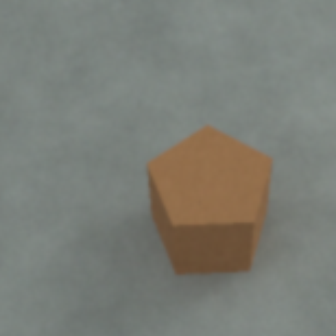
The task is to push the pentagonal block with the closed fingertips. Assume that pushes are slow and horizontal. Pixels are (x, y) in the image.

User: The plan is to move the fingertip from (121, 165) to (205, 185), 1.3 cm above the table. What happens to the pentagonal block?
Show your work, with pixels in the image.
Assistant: In the image, it goes mostly right.
The center of mass is at (210, 204). Projected to the push's height, it's at (210, 214).
The push's line passes above the center of mass.
Pushing right, above the center of mass, turns it clockwise.
Answer: It slides, and turns clockwise by about 40° (seen from above).
